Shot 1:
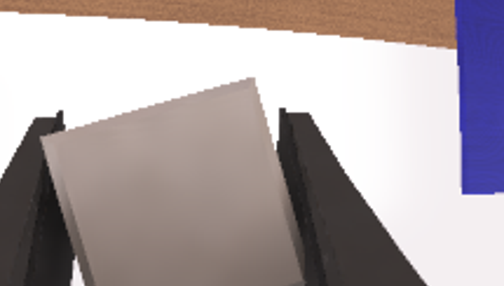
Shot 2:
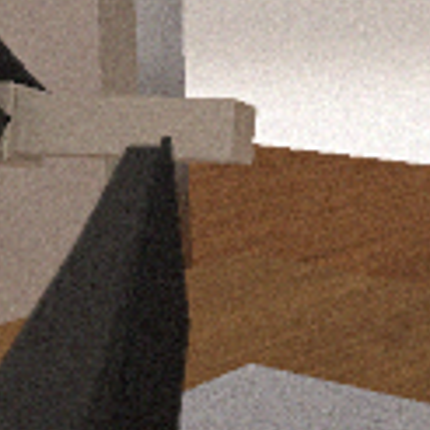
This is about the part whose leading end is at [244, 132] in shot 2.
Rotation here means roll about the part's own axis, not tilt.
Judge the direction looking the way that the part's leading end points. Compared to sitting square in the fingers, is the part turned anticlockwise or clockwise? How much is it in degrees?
15 degrees anticlockwise
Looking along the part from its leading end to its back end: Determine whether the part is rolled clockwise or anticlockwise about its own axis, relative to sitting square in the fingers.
clockwise
